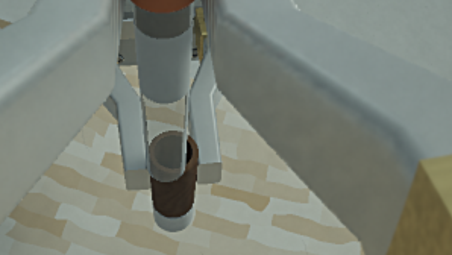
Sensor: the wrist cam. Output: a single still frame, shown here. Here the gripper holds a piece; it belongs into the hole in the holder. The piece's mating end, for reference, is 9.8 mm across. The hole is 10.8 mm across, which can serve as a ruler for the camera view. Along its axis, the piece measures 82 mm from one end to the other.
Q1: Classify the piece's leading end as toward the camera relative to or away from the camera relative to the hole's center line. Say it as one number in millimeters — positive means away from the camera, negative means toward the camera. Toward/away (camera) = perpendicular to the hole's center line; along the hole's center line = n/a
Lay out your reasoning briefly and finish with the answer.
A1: Tip at (166, 166), hole at (173, 151)
Gap along the axis ≈ 10.4 mm
Pushed straight in, it lands at (166, 181)
Its miss has a component of 30.0 px toward the camera
Scale that way ≈ 3.21 px/mm
Offset = 30.0 / 3.21 = 9.3 mm
Answer: -9.3

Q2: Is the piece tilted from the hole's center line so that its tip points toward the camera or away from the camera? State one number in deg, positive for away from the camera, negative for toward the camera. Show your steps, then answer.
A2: If it were straight, the piece would be seen about 25° from end-on
It's seen about 24° from end-on
Its tail end leans 25 - 24 = 1° toward the camera, so its tip points away from the camera
Answer: 1
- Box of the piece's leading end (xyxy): [148, 151, 183, 181]
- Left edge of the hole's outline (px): (153, 151)
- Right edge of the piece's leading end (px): (183, 166)
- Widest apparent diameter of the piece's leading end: 35 px
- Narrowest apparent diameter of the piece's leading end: 31 px
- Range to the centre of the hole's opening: 15.3 cm
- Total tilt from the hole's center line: 1°
